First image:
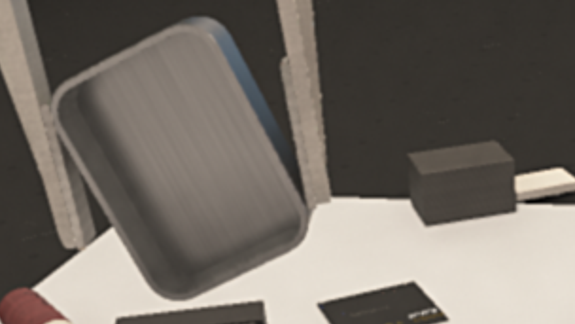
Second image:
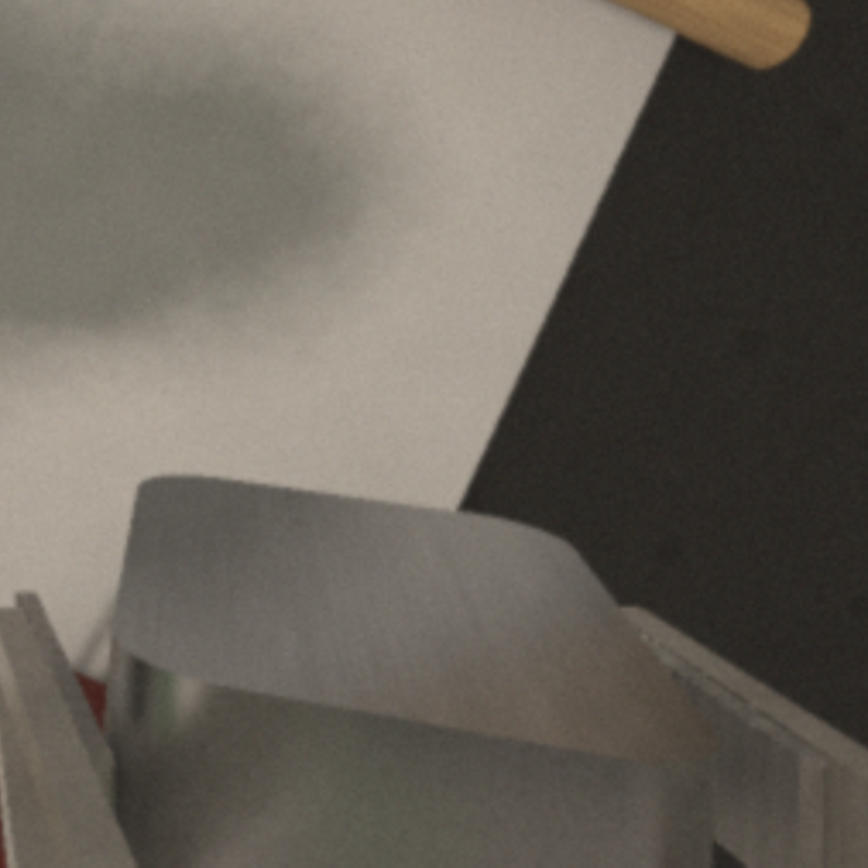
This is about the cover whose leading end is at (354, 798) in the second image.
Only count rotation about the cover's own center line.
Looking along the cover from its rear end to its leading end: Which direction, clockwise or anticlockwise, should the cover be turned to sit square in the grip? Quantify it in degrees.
Anticlockwise, 17 deg

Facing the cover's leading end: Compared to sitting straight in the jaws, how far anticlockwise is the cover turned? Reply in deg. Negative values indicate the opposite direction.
17

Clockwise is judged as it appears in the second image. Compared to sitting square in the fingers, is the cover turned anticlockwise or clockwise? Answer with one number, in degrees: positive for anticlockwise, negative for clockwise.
-17

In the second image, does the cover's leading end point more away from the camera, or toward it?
Away
